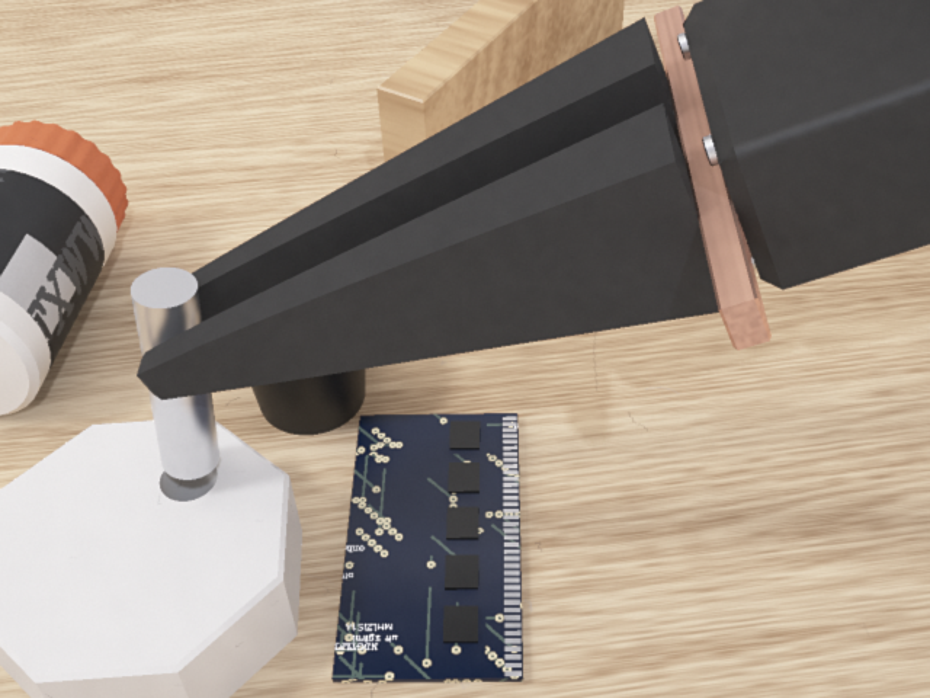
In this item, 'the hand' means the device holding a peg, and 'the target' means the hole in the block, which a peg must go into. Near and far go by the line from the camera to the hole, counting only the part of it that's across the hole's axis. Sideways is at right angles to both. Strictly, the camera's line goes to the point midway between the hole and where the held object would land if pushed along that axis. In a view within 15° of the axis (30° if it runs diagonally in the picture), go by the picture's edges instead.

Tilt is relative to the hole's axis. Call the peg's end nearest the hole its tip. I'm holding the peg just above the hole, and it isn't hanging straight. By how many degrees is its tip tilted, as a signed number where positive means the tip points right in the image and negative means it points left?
-6°
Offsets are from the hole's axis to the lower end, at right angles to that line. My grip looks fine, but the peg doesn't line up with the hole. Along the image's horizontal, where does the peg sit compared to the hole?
To the right of it.
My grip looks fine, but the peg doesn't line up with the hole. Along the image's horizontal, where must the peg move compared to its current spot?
To the left of it.
